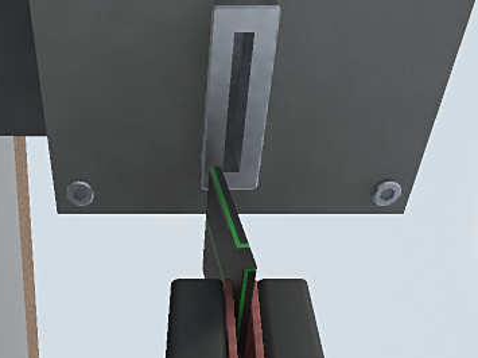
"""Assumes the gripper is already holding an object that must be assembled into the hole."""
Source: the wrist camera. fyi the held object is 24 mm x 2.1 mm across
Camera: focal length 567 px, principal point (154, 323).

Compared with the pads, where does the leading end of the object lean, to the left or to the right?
Left

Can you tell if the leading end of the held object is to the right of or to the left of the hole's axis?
Left

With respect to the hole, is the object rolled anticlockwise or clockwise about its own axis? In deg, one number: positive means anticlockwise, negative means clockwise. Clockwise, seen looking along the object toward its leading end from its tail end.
0

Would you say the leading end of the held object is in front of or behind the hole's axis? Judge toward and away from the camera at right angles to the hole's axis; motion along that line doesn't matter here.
Behind

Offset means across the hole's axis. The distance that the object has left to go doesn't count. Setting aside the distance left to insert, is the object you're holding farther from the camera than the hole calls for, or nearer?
Farther

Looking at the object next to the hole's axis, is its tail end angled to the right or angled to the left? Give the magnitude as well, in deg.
Right, 5 deg

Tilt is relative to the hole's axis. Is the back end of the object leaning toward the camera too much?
No

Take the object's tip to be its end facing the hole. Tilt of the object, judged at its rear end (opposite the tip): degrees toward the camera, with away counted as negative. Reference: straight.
-2°

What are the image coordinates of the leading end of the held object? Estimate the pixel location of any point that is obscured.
(210, 220)

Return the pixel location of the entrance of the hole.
(237, 108)

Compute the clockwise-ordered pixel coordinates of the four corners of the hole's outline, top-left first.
(234, 32), (254, 32), (239, 172), (222, 172)

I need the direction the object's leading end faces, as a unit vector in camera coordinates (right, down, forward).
[-0.09, -0.67, 0.74]

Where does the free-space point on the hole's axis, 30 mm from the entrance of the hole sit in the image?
(260, 189)

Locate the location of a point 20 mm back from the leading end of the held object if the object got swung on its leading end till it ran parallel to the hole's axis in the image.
(218, 281)

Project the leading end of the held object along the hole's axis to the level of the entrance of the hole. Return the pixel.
(209, 212)

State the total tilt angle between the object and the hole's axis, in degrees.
5 deg
